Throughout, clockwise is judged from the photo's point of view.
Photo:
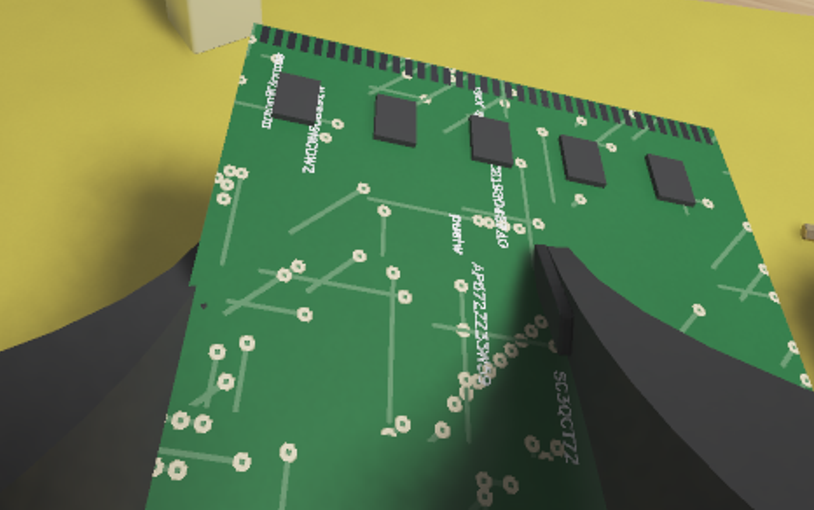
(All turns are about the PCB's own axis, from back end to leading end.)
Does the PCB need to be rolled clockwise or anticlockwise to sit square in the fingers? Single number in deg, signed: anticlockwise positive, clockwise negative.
+15
